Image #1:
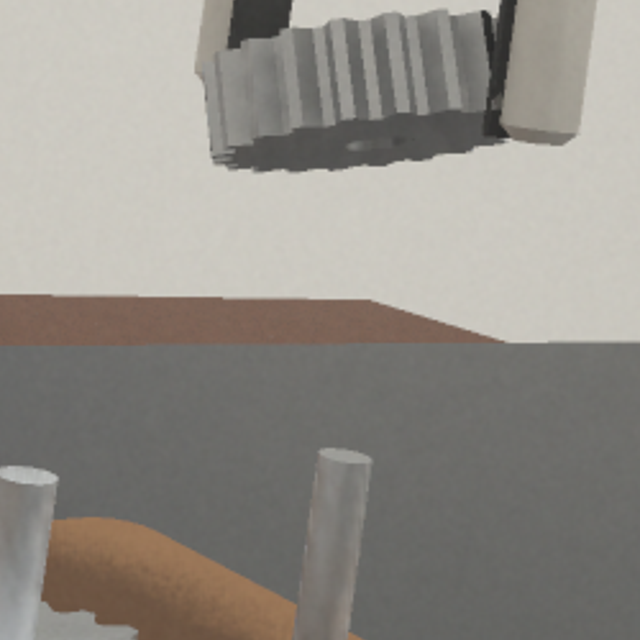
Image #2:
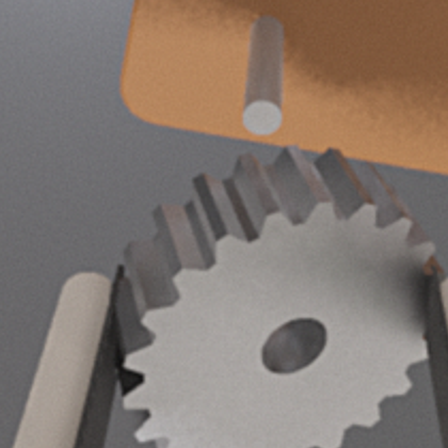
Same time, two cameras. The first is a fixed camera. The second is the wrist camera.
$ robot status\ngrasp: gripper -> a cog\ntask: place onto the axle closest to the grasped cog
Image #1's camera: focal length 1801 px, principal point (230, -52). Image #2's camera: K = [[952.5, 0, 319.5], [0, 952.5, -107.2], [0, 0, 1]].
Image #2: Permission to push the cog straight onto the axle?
Not yet. Tilt the cog's rear end 19.2 degrees to the left, pivoting on its leading end. Move the cog 1.4 mm to the left. Then push it straight on.
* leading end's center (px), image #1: (378, 143)
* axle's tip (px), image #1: (345, 456)
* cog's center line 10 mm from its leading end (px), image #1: (367, 57)
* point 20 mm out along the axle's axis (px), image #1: (370, 278)
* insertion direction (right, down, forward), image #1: [-0.14, 0.99, -0.04]
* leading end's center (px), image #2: (265, 279)
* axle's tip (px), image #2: (262, 118)
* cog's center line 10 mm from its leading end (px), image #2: (292, 341)
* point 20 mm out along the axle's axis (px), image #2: (258, 199)
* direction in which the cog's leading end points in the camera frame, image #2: [-0.35, -0.34, 0.87]
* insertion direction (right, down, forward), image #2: [-0.03, -0.34, 0.94]
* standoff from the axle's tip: 35.1 mm
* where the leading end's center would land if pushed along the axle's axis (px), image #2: (271, 118)
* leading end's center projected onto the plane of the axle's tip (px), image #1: (335, 452)
